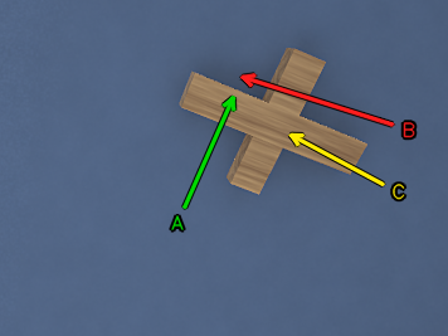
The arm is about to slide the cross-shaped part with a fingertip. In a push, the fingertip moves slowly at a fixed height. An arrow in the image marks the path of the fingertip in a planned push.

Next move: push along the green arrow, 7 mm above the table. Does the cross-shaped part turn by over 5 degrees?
Yes
